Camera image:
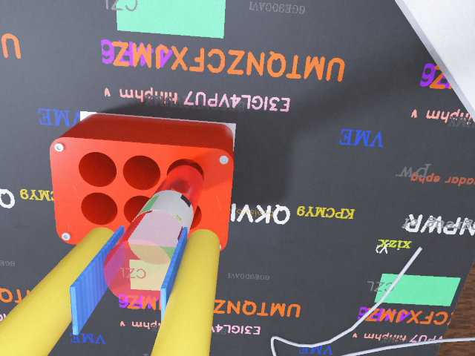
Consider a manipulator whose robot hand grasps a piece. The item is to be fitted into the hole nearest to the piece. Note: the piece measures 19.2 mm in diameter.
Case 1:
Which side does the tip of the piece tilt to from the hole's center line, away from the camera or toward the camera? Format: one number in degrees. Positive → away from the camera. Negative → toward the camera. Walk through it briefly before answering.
If it were straight, the piece would be seen about 24° from end-on
It's seen about 15° from end-on
Its rear end leans 24 - 15 = 9° toward the camera, so its tip points away from the camera
Final answer: 9

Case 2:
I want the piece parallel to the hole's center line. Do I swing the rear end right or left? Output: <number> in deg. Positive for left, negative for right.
-3

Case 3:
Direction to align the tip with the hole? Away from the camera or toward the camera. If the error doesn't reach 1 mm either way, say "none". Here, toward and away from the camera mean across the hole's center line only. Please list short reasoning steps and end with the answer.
Tip at [185, 182], hole at [185, 176]
Gap along the axis ≈ 7.8 mm
Pushed straight in, it lands at [186, 177]
Its miss has a component of 0.6 px away from the camera
Scale that way ≈ 1.72 px/mm
Offset = 0.6 / 1.72 = 0.3 mm
Final answer: none
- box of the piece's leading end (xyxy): [168, 166, 201, 198]
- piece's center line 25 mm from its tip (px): [178, 195]
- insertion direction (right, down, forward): [-0.01, -0.38, 0.93]
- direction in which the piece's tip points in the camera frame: [0.00, -0.22, 0.98]
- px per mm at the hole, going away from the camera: 1.7
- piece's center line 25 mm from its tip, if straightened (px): [179, 203]
